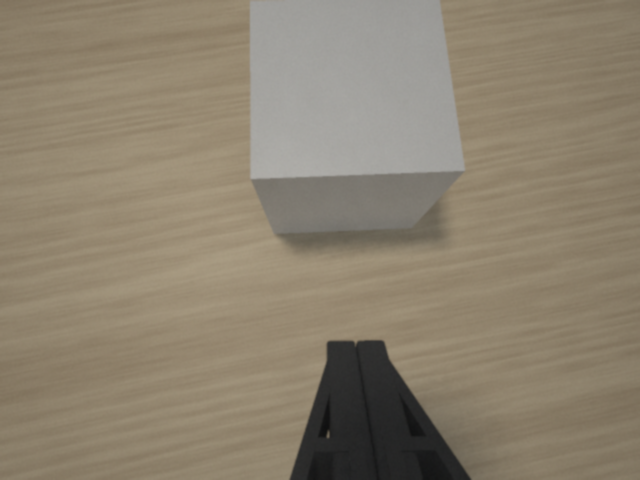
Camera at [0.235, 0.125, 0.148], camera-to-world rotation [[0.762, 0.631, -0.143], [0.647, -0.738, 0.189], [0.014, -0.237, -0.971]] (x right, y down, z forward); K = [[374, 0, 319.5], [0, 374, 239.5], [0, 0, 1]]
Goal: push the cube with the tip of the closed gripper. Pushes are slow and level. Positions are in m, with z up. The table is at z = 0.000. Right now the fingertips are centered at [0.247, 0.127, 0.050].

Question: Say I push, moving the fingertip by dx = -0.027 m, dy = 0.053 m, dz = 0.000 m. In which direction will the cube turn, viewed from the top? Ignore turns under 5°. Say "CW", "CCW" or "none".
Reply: CCW

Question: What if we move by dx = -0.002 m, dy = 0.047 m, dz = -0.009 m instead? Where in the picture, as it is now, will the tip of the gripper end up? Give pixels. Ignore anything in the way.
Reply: [445, 223]

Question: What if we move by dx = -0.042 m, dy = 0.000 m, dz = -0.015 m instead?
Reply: [242, 259]

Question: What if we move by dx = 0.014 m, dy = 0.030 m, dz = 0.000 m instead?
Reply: [467, 300]

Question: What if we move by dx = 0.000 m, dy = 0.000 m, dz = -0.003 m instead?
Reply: [353, 355]
